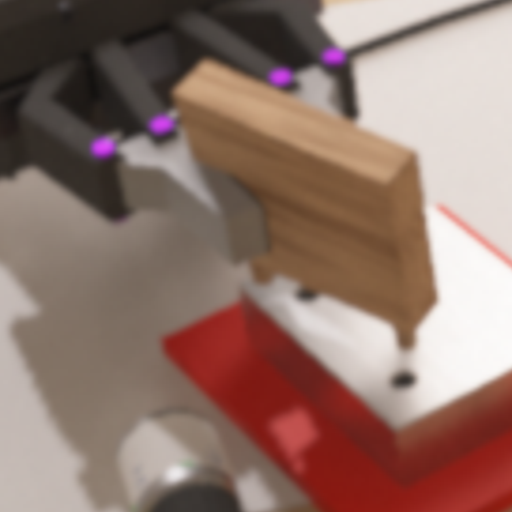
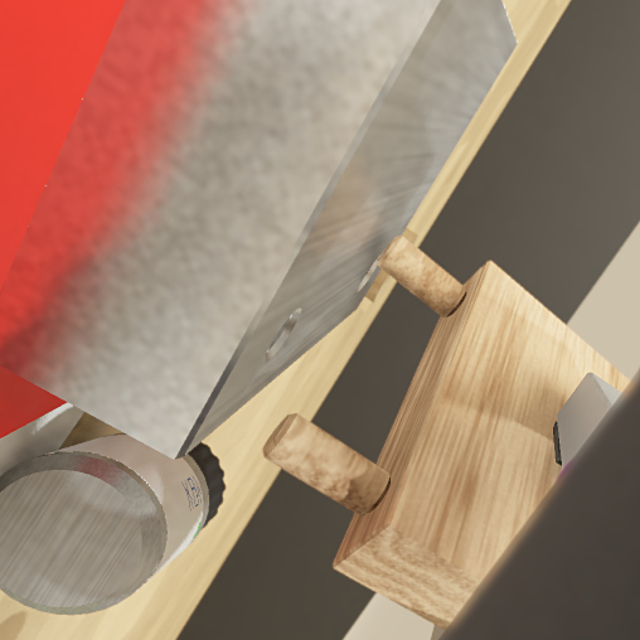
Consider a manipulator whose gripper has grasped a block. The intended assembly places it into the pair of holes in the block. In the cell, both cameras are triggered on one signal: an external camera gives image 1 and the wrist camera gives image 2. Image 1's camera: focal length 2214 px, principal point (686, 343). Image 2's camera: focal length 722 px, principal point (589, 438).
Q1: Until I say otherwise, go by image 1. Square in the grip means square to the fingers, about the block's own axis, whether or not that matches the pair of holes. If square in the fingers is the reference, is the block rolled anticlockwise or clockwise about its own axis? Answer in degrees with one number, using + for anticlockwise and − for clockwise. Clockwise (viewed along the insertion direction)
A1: 24
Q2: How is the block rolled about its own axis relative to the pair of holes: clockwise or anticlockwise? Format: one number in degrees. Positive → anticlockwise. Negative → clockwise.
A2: 21
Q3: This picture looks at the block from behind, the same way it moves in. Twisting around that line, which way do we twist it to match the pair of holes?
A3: Clockwise.
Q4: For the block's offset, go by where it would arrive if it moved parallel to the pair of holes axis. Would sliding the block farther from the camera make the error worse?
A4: Yes
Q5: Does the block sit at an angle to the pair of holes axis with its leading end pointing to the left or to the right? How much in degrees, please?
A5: Right, 2 degrees
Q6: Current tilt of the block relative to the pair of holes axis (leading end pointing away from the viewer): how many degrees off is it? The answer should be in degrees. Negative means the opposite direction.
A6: 11
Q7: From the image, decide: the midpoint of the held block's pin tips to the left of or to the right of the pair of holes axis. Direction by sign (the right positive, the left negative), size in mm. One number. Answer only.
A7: -3.8
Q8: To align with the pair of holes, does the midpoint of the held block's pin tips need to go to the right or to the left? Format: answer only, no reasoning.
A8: Right
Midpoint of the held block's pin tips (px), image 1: (335, 310)
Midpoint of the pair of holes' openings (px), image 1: (354, 335)
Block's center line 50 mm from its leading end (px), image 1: (306, 176)
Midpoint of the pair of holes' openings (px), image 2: (334, 298)
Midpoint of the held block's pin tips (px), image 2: (340, 325)
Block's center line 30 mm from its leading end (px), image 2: (508, 447)
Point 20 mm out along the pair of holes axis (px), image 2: (453, 374)
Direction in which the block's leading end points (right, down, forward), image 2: [-0.71, -0.56, -0.43]
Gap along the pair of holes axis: 3.4 mm
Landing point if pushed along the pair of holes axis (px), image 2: (317, 311)
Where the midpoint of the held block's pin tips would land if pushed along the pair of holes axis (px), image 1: (336, 320)
